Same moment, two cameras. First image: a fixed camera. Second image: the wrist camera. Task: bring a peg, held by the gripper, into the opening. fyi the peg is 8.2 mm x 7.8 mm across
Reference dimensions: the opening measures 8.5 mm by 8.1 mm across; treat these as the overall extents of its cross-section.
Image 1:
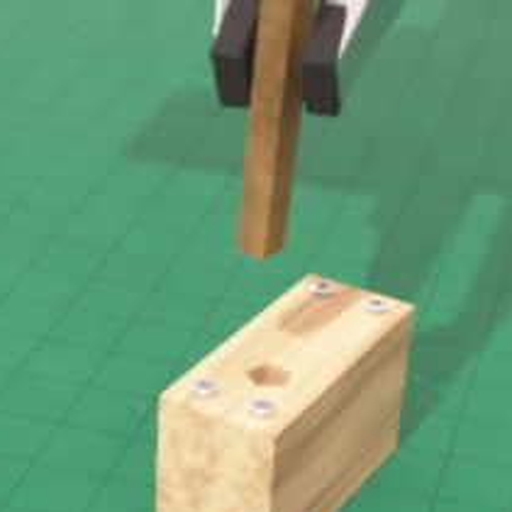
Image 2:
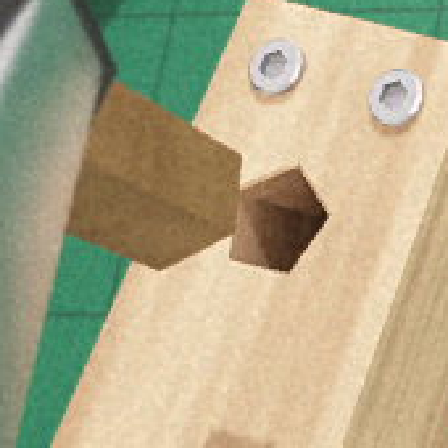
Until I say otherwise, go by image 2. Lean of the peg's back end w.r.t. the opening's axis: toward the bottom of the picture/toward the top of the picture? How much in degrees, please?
5 degrees up

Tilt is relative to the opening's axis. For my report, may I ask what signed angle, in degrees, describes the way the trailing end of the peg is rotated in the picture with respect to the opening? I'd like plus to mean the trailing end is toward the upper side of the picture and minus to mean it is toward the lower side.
+5°

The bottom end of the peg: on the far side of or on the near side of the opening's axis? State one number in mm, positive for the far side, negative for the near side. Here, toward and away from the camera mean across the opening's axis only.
-4.2

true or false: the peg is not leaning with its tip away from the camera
true

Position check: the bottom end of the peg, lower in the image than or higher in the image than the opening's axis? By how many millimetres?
0.5 mm lower
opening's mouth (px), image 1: (269, 374)
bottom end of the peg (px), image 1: (258, 245)
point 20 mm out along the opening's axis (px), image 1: (278, 269)
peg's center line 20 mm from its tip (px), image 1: (270, 136)
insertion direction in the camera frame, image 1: [-0.06, 0.79, 0.61]
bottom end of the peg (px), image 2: (188, 203)
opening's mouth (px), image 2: (274, 220)
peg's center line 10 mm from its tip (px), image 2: (106, 162)
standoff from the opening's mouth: 23.0 mm
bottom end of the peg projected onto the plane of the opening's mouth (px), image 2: (318, 241)
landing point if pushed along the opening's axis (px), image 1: (250, 366)

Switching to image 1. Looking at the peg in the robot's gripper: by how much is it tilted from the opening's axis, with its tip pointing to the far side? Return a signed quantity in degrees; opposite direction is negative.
7

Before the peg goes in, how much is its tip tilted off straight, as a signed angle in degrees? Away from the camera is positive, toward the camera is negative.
+7°
